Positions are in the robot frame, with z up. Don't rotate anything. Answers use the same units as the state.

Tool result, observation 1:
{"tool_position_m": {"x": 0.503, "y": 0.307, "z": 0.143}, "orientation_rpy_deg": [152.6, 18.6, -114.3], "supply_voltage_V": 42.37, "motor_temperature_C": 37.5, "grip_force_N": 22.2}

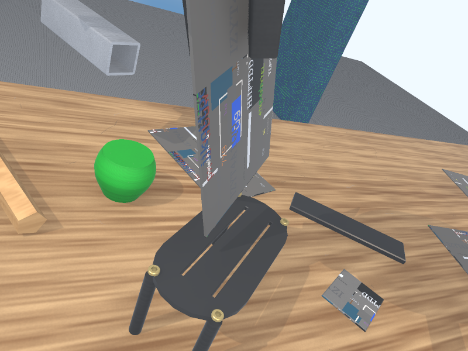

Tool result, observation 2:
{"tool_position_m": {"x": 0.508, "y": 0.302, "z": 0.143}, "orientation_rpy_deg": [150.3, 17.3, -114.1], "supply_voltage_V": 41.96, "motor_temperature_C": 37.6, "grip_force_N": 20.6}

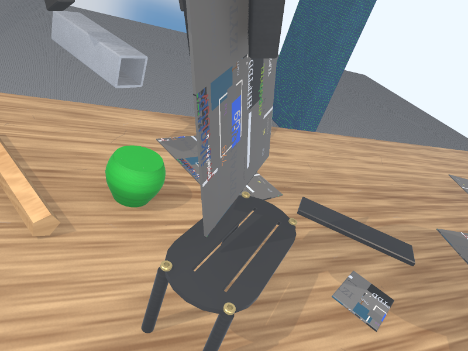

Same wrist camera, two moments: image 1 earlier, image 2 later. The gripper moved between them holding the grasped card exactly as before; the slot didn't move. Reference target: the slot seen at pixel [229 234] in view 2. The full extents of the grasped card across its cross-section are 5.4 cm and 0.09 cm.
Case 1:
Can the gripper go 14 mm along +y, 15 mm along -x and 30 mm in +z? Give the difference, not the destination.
{"x": -0.015, "y": 0.014, "z": 0.030}

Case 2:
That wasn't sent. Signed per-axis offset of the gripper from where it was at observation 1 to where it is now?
{"x": 0.005, "y": -0.005, "z": 0.000}
